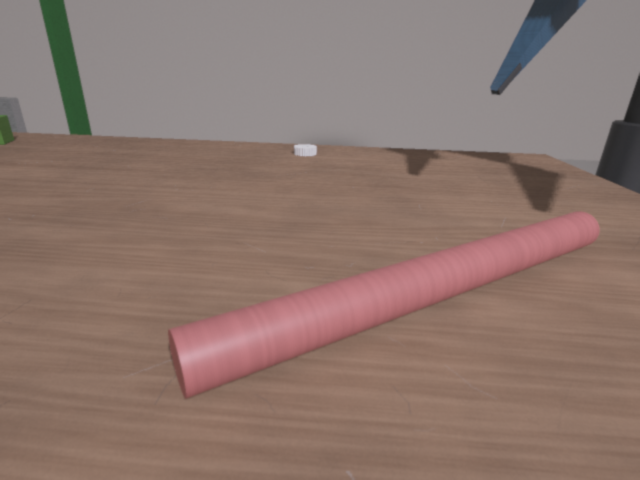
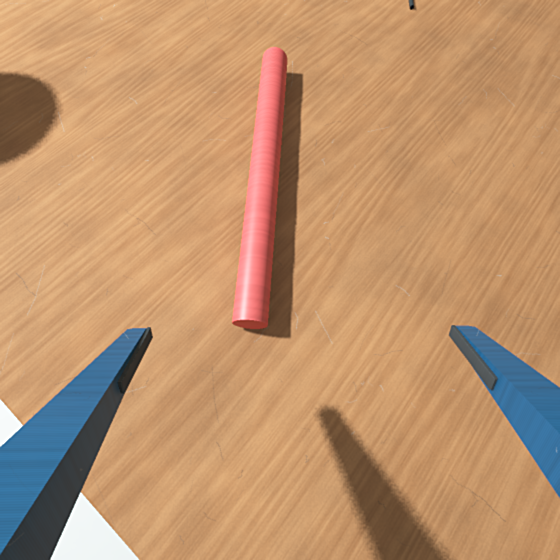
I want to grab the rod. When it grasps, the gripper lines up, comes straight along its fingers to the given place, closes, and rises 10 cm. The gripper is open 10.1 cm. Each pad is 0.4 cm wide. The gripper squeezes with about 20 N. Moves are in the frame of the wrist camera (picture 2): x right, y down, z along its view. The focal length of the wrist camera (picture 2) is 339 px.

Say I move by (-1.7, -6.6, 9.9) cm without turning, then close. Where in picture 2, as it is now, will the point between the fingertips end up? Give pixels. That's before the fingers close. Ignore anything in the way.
(265, 202)

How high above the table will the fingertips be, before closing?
0.7 cm

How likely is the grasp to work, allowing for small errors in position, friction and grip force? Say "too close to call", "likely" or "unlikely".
likely

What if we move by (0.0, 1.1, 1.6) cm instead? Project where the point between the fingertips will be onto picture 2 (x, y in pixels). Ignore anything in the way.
(299, 353)

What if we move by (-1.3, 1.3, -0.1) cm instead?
(264, 369)
